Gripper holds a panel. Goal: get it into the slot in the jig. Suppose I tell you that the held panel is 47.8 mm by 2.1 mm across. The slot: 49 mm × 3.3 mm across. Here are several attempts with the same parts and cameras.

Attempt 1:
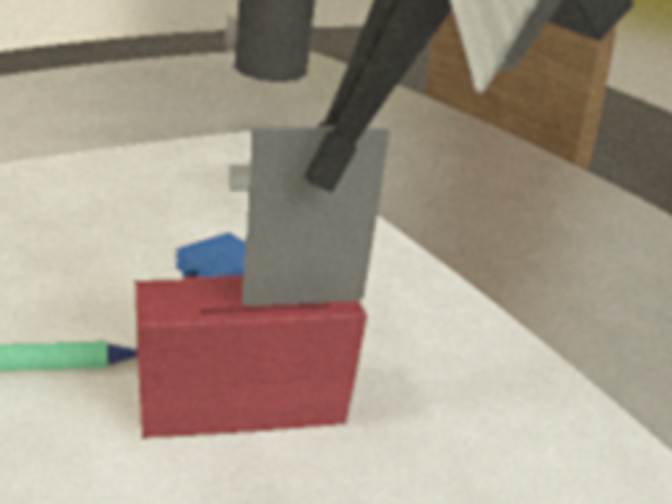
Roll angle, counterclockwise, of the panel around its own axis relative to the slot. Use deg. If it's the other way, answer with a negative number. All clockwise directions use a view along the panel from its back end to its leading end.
0.0

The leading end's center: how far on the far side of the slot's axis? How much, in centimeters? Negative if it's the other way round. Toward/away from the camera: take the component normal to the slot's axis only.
0.7

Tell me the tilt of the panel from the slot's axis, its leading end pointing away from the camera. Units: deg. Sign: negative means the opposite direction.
0.0

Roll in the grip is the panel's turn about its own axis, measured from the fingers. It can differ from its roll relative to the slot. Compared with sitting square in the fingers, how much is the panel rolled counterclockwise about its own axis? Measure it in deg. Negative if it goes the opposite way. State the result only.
0.0
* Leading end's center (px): (304, 301)
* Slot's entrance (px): (265, 308)
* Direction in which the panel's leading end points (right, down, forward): [-0.01, 0.85, 0.52]

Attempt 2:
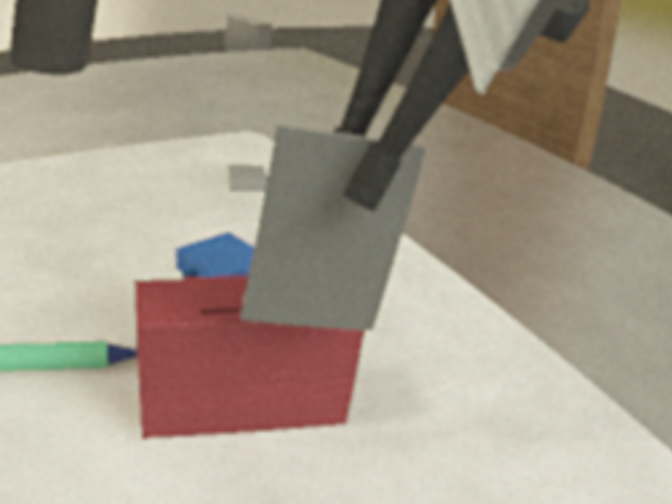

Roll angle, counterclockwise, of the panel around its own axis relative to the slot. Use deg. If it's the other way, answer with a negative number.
-4.1

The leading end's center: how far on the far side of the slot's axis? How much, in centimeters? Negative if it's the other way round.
-1.6

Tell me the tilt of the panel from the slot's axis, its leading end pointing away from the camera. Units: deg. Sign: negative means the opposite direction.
-1.7

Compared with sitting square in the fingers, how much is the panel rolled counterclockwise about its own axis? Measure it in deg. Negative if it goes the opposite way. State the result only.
-30.3
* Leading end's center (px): (308, 324)
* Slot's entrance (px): (265, 308)
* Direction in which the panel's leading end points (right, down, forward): [-0.12, 0.85, 0.51]

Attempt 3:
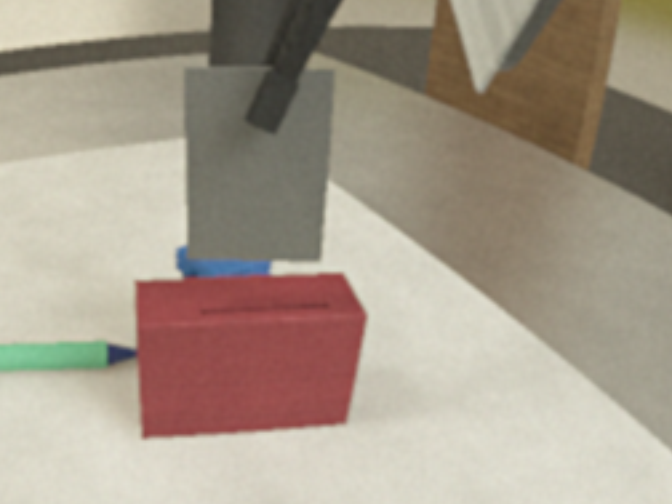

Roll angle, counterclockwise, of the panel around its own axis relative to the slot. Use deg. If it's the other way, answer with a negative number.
-10.1

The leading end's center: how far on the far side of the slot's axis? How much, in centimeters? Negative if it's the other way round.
-0.1

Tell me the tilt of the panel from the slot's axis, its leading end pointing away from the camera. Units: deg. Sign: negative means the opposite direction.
-1.2

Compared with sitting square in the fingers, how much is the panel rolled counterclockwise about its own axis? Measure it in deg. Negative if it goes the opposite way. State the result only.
-11.0
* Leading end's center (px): (254, 259)
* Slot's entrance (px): (265, 308)
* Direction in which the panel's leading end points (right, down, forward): [0.02, 0.86, 0.50]

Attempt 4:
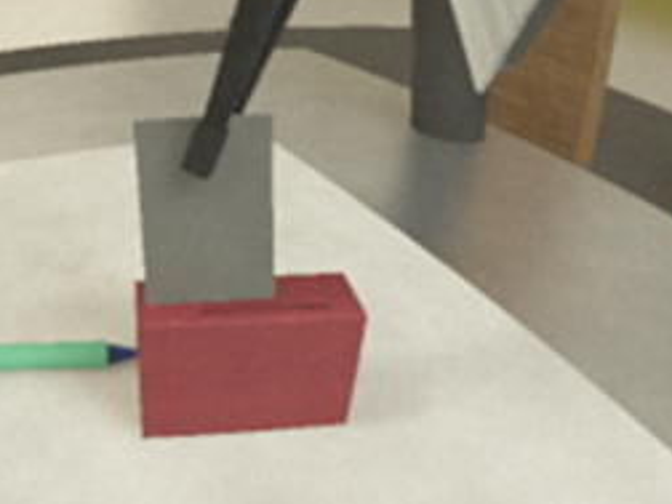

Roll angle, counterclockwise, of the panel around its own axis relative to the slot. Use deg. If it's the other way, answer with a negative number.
-2.9

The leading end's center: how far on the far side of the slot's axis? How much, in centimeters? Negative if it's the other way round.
0.1

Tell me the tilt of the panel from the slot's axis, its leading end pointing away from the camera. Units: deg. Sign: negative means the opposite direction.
-8.5

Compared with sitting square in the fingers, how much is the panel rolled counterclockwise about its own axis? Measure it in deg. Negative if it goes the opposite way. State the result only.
23.2
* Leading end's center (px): (210, 300)
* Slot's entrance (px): (265, 308)
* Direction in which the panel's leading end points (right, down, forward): [0.05, 0.92, 0.39]

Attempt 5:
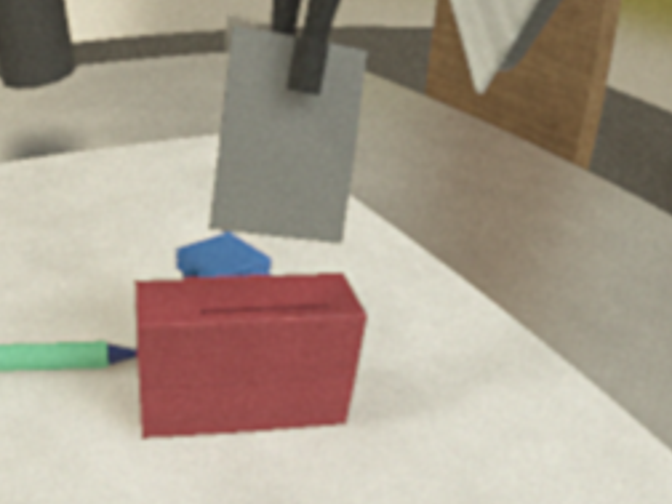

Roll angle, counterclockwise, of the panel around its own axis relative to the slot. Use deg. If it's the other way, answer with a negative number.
1.6

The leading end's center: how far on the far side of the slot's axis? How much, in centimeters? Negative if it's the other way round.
-0.5

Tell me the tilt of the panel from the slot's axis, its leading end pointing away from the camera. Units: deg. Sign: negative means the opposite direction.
-21.7

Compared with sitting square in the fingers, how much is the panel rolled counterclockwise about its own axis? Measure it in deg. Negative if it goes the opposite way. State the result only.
-27.9
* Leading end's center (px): (276, 237)
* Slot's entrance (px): (265, 308)
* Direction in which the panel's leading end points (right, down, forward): [-0.12, 0.98, 0.18]

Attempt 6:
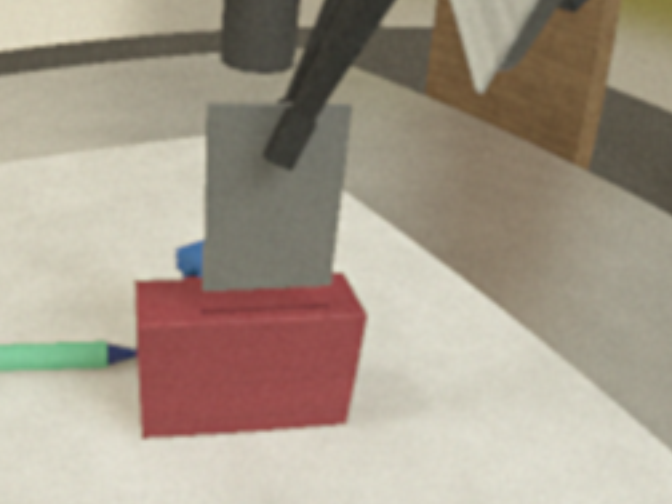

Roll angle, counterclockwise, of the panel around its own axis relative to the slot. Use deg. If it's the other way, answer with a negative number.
0.0

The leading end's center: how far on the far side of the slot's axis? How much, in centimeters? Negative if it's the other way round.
0.0

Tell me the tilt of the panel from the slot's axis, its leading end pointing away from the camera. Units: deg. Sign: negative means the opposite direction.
0.0

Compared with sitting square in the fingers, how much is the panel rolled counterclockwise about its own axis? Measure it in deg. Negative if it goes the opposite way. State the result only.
0.0
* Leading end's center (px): (267, 286)
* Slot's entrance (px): (265, 308)
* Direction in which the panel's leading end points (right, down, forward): [-0.01, 0.85, 0.52]

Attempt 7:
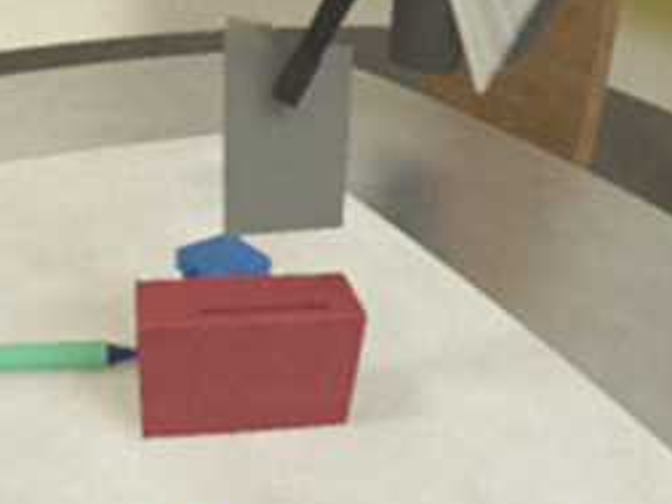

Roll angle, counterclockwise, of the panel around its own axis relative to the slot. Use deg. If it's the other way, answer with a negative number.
9.6

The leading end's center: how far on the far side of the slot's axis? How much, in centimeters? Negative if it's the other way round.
1.3

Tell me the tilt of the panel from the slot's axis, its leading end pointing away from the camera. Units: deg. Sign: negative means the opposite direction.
-8.9

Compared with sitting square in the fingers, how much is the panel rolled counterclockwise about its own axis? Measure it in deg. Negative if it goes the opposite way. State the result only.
30.2
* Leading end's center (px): (284, 232)
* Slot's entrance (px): (265, 308)
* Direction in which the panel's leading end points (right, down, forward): [0.01, 0.92, 0.38]

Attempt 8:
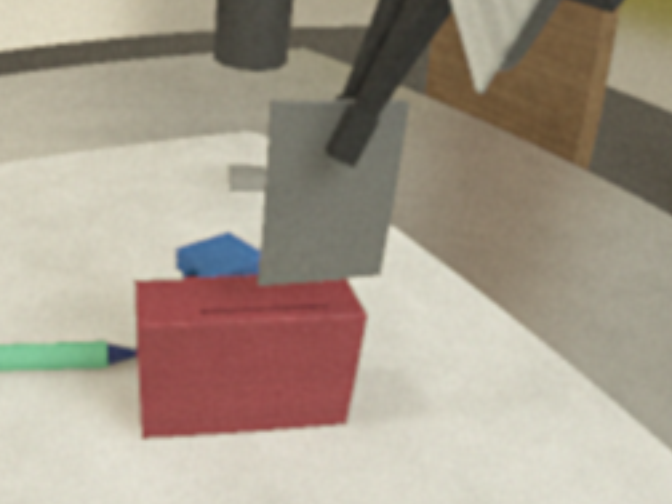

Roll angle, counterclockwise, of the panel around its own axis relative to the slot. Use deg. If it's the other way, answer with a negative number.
3.2

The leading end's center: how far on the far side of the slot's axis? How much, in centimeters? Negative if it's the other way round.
0.6

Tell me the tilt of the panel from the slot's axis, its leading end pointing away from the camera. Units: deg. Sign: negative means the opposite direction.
2.5

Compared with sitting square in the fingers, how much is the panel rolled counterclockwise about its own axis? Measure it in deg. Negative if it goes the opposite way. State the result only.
0.0
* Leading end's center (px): (320, 279)
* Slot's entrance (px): (265, 308)
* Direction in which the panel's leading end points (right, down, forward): [-0.01, 0.83, 0.56]
